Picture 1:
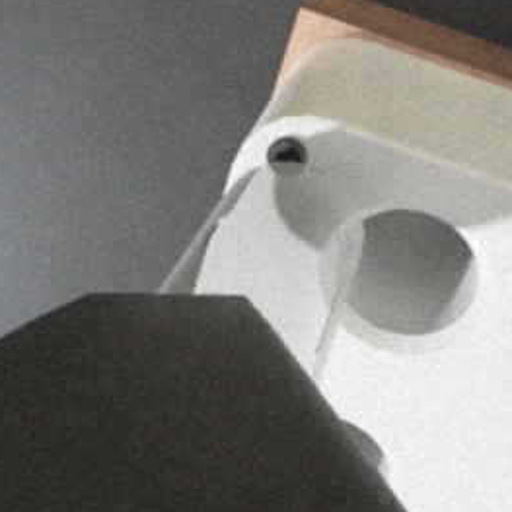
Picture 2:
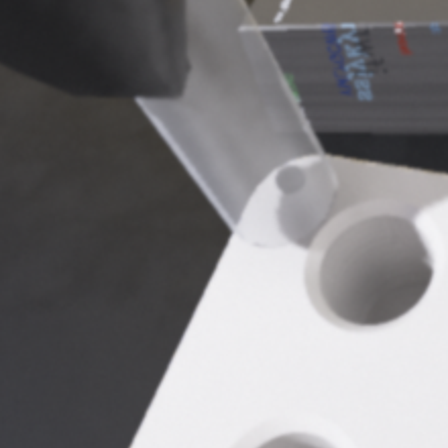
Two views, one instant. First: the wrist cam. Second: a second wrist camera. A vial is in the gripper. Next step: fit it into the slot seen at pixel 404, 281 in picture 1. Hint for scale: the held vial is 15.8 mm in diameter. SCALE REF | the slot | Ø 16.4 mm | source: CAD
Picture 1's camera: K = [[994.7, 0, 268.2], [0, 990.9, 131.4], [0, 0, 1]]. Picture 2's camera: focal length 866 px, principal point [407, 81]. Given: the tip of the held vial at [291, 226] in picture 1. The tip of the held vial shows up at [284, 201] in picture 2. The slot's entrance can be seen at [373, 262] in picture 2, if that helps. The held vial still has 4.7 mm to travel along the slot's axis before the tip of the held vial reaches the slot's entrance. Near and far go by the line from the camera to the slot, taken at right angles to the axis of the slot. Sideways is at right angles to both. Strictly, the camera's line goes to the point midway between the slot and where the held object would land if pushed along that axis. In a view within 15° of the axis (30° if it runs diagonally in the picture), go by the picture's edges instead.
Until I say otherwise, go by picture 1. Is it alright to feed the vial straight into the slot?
No. Swing the vial's back end 2° away from the camera, pivoting on its tip. Shift the vial 13 mm right and 5 mm away from the camera. Then guide it straight in.
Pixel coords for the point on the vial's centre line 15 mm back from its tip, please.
[259, 293]
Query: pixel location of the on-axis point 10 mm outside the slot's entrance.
[395, 330]
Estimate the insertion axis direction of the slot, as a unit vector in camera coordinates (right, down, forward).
[0.22, -0.37, 0.90]
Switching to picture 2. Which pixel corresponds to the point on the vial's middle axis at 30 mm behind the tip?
[193, 56]
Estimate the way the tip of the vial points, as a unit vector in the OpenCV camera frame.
[0.24, 0.65, 0.72]
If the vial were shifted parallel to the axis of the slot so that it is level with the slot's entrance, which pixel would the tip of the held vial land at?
[295, 217]
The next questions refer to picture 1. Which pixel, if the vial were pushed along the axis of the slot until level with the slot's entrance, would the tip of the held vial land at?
[300, 207]
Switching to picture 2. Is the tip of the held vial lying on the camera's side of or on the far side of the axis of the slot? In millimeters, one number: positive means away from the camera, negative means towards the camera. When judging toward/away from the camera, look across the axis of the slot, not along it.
13
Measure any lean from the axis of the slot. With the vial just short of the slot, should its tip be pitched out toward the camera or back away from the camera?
Back away from the camera
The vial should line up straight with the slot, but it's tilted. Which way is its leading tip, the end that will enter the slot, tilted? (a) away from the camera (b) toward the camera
b
